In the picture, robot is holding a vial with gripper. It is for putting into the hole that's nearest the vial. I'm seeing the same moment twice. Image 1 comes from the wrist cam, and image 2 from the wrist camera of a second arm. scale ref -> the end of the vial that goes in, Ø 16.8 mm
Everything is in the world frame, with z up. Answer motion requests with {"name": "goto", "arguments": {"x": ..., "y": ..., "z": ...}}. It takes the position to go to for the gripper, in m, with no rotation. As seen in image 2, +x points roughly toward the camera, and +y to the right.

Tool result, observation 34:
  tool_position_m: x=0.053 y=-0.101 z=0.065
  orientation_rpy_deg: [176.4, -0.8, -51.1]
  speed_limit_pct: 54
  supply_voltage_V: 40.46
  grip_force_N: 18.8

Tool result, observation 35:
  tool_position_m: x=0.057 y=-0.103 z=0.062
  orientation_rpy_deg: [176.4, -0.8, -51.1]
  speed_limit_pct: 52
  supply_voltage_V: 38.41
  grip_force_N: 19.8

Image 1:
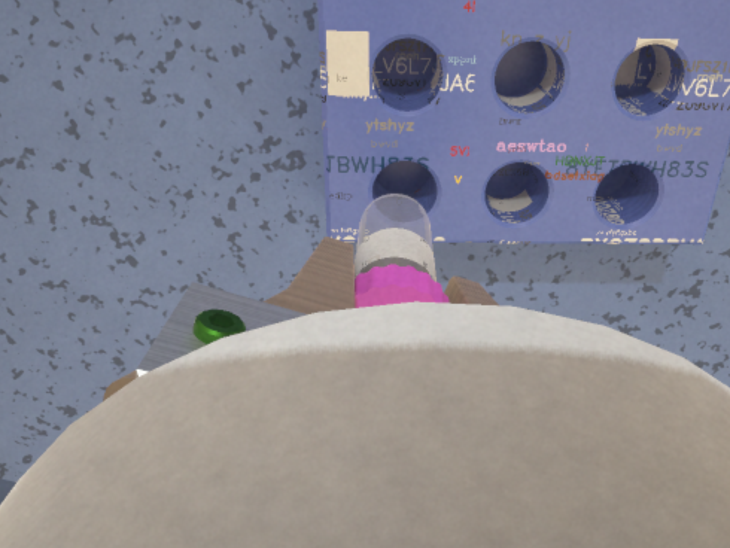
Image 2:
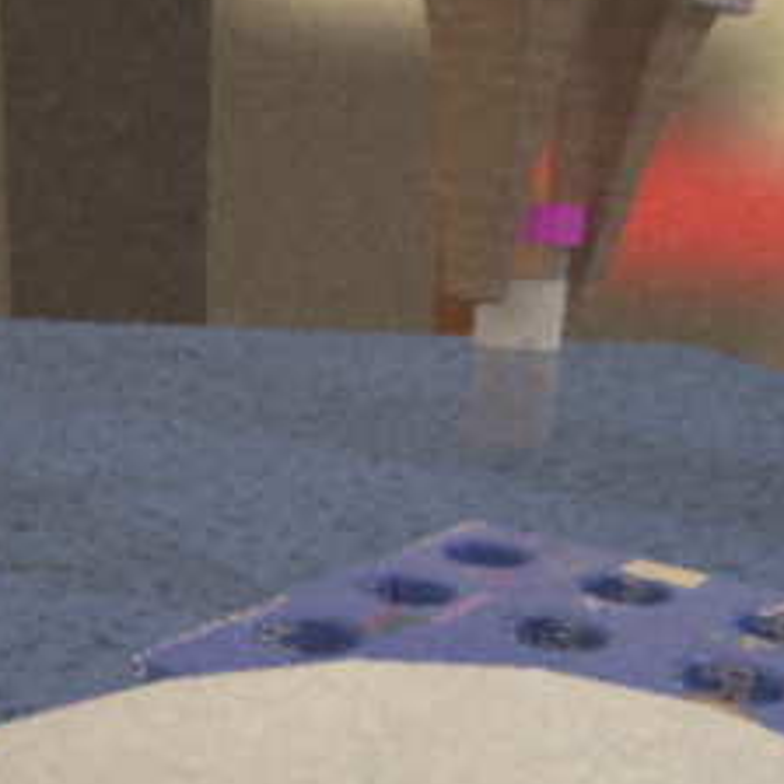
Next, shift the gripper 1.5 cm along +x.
{"name": "goto", "arguments": {"x": 0.072, "y": -0.103, "z": 0.062}}
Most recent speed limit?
52%
